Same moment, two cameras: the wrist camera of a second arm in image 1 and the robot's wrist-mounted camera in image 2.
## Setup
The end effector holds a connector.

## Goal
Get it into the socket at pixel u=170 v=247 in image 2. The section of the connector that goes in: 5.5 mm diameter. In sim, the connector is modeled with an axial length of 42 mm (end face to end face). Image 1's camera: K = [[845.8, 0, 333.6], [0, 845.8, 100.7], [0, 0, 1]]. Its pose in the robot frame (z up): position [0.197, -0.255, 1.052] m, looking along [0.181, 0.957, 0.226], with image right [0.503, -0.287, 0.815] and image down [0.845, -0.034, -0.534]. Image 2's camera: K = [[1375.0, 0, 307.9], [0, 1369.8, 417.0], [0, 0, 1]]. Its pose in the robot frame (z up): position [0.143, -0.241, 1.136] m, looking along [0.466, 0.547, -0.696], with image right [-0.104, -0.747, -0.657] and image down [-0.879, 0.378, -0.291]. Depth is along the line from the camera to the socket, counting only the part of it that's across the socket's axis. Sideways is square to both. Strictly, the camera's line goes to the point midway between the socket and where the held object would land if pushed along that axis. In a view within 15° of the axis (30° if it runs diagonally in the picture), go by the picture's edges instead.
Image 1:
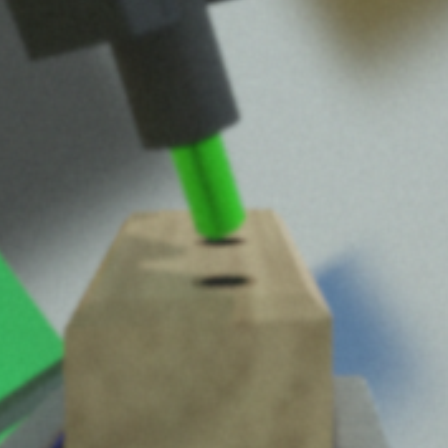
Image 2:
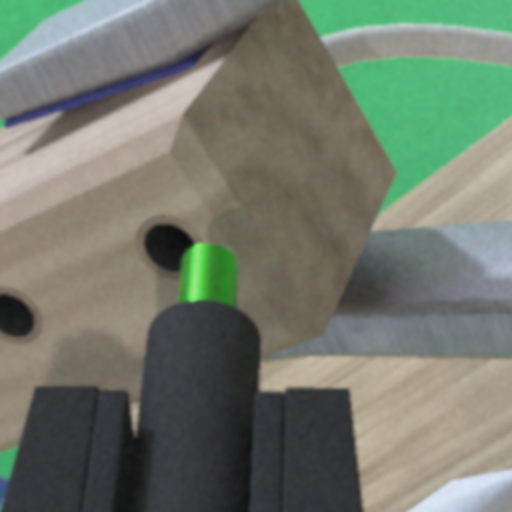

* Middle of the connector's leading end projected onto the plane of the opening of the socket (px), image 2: (233, 222)
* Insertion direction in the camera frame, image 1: [0.00, 1.00, 0.04]
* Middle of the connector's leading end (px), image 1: (223, 231)
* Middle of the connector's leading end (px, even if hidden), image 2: (210, 259)
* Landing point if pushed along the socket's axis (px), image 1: (223, 300)
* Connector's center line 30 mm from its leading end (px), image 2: (191, 505)
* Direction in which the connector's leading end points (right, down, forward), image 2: [0.01, -0.75, 0.66]
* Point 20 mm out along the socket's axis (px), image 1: (223, 106)
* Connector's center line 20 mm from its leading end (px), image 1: (165, 48)
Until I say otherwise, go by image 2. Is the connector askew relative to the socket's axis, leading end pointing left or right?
Left
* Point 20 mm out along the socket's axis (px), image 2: (97, 355)
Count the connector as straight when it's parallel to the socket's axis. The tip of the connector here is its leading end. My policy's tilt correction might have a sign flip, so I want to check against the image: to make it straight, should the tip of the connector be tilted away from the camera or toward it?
The tip should be tilted away from the camera.
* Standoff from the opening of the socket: 7.3 mm
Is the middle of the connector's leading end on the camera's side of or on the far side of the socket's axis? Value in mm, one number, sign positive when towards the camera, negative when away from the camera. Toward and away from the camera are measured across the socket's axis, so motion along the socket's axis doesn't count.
6.9
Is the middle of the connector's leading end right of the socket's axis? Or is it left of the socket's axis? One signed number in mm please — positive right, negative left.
4.0
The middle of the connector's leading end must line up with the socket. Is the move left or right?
Left
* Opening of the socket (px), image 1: (224, 281)
